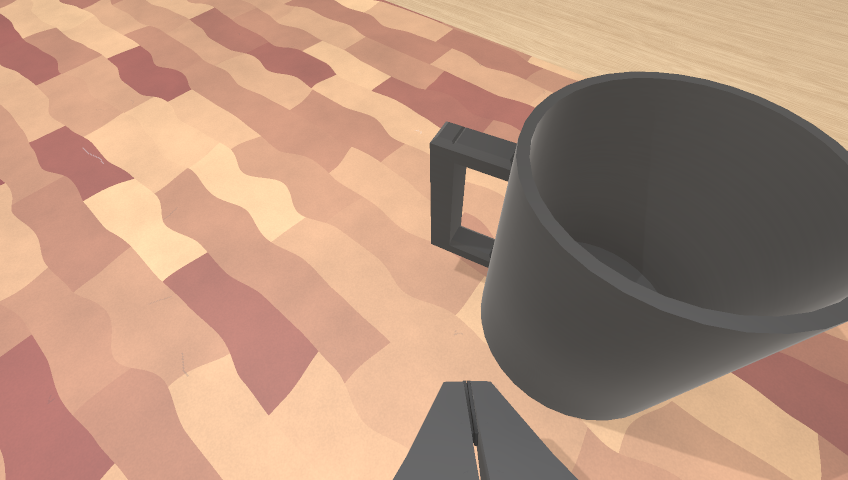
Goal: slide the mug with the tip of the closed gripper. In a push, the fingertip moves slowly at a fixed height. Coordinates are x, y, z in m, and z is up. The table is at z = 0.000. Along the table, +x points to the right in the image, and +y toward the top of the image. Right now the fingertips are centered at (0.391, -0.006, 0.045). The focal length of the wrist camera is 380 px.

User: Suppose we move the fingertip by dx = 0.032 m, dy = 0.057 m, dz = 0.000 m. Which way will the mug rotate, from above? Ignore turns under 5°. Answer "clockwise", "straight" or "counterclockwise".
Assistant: clockwise

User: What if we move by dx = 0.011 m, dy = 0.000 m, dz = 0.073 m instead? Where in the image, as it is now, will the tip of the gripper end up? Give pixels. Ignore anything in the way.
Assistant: (581, 255)

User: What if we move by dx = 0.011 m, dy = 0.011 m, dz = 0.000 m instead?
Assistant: (501, 348)

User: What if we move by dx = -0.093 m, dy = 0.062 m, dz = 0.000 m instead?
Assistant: (219, 223)
